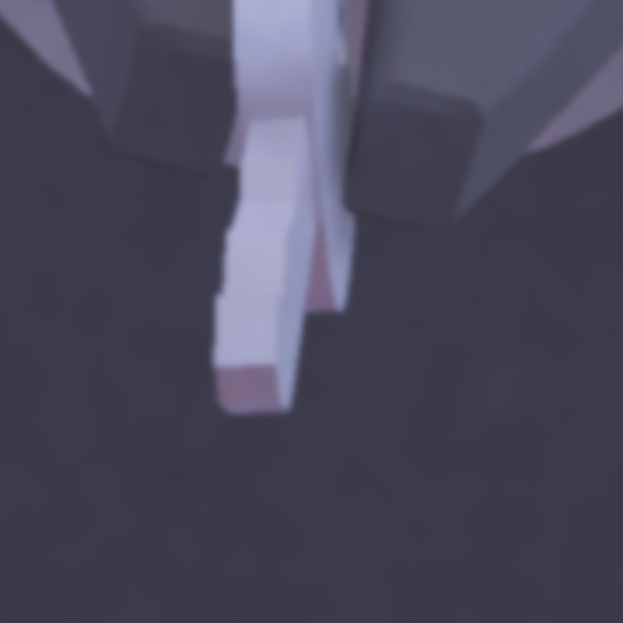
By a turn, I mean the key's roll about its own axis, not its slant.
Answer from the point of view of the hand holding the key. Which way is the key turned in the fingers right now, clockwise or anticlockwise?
clockwise
